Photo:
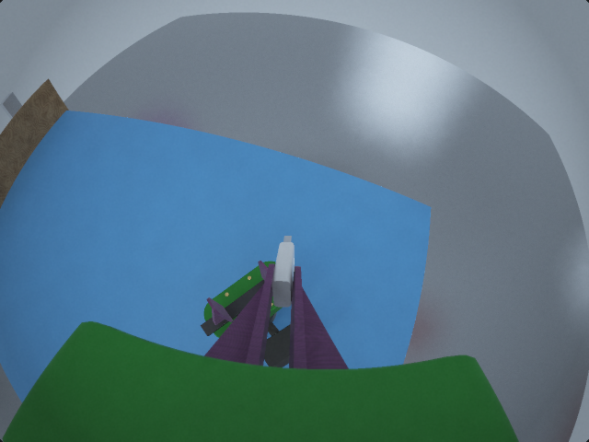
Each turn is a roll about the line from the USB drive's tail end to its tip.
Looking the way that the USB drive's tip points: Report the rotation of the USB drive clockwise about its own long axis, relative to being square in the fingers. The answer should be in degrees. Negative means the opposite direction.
-6.9
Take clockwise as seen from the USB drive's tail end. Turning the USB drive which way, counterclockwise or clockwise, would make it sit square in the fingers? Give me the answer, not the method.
Clockwise
